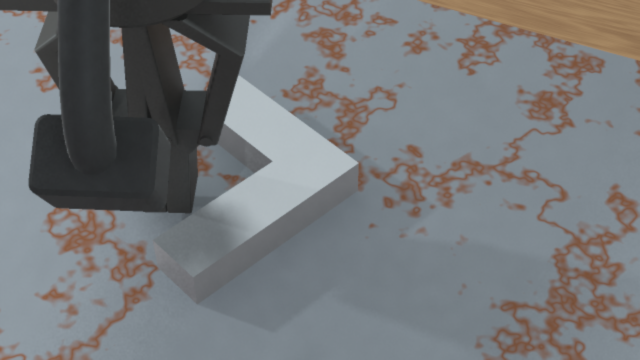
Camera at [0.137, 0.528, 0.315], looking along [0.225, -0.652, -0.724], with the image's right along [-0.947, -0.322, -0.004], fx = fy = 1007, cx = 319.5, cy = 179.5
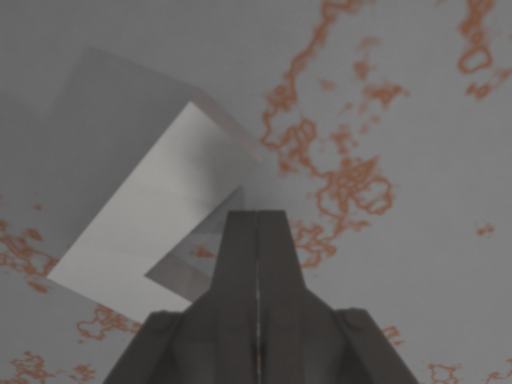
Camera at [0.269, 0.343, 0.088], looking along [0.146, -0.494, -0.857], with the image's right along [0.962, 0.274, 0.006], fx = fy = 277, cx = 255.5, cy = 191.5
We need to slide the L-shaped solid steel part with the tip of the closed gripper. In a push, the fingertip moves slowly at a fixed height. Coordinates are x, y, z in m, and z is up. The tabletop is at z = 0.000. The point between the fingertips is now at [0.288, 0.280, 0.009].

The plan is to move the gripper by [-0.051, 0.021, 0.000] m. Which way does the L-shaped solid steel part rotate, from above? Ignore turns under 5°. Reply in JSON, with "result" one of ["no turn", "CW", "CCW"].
{"result": "CCW"}

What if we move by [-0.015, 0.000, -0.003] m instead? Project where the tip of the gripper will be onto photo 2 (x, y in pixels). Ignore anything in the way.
[218, 220]

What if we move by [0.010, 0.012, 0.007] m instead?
[294, 227]
